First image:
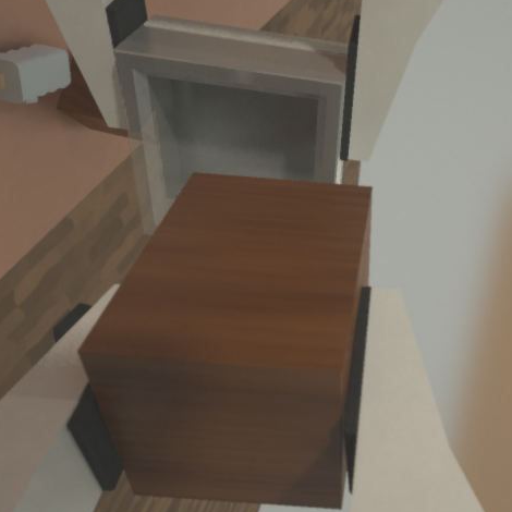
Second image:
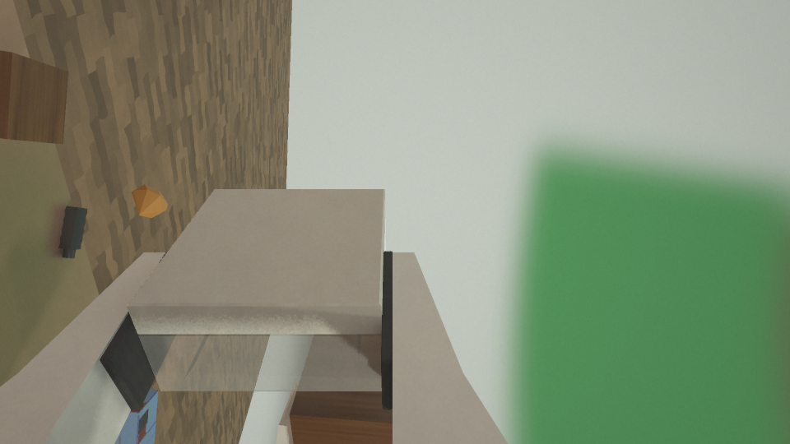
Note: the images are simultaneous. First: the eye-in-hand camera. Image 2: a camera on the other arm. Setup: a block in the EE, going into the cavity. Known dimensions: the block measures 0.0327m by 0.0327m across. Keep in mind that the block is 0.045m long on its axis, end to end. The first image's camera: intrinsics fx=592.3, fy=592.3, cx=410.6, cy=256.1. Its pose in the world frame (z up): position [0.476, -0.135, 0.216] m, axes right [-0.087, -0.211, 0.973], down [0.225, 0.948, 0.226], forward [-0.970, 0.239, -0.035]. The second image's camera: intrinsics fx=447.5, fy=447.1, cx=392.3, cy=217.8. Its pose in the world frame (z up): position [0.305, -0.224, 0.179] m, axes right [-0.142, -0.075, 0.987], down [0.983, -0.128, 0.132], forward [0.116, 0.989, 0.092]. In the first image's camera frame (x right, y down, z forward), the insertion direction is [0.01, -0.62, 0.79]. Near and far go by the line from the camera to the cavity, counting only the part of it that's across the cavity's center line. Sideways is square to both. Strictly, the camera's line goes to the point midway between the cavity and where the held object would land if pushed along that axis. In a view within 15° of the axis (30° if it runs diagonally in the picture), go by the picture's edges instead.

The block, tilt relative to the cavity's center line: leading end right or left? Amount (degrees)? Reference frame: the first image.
Right, 2°
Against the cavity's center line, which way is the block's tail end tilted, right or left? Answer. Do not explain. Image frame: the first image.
Left
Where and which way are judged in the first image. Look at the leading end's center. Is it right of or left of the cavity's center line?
Right
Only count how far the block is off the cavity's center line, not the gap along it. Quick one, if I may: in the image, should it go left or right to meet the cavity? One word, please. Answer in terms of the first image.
left
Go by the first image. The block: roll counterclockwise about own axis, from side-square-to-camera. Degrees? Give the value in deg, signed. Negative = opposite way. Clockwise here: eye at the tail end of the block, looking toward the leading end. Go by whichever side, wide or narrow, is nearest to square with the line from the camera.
17
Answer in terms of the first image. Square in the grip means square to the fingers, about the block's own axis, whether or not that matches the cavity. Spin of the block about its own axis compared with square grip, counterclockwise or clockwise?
Clockwise
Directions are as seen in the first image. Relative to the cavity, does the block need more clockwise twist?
Yes.
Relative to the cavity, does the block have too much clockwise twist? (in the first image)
No.
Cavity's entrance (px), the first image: x=234, y=165
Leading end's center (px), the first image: x=288, y=250
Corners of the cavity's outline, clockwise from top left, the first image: x=143, y=79, x=316, y=103, x=309, y=238, x=162, y=220
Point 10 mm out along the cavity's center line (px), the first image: x=222, y=189
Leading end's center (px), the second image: x=361, y=368
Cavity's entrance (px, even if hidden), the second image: x=293, y=315
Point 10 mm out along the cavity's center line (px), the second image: x=297, y=343
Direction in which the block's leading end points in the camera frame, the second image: [0.03, -0.86, -0.51]
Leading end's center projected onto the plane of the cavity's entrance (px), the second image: x=358, y=305
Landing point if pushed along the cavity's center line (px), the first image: x=305, y=188
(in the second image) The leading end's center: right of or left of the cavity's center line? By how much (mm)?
Right, 16.5 mm
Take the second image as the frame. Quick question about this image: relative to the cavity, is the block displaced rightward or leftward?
It's displaced rightward.
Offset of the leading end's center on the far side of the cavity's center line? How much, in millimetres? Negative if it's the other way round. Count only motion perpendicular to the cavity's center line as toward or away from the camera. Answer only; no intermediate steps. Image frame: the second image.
0.2
